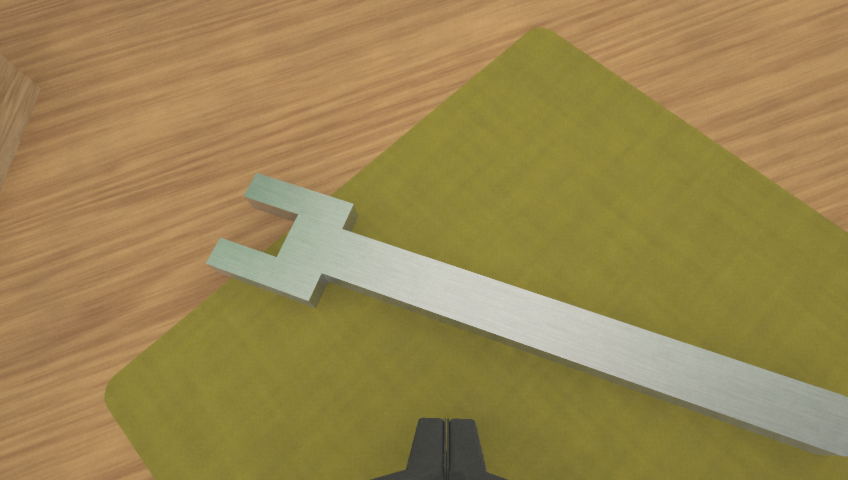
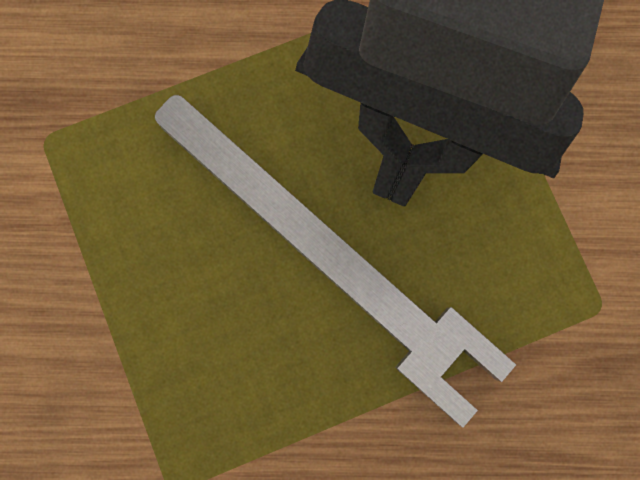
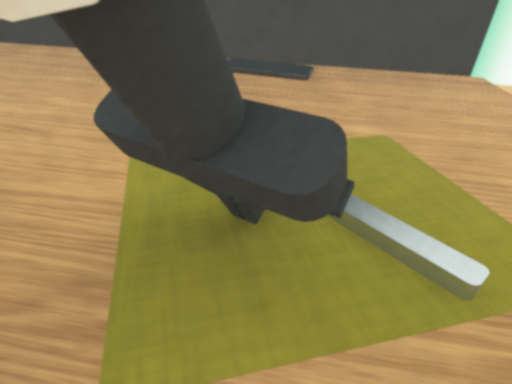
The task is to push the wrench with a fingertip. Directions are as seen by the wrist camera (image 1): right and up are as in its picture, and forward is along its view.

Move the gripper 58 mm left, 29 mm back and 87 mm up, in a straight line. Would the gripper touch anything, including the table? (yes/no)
no

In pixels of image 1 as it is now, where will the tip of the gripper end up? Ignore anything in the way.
[244, 175]

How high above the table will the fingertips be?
68 mm
